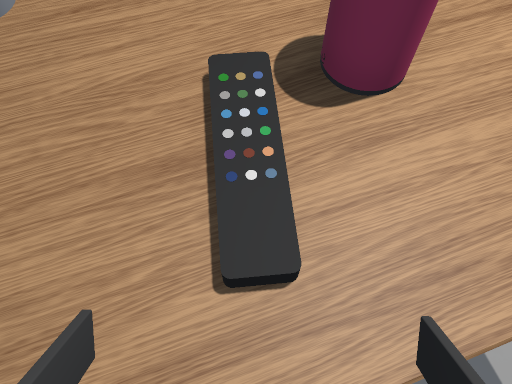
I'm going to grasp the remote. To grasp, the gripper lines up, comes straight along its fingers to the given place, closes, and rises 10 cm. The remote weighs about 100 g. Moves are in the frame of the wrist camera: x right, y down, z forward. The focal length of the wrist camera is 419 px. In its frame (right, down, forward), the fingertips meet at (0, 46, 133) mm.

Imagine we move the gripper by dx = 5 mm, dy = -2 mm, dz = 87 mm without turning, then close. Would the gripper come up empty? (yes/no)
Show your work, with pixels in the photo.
Open fingertips: (166, 273) and (362, 277)
Their height above the table: 21 mm
Way in: clear.
Between the pads: nothing. They close 2 mm short of it.
Answer: yes
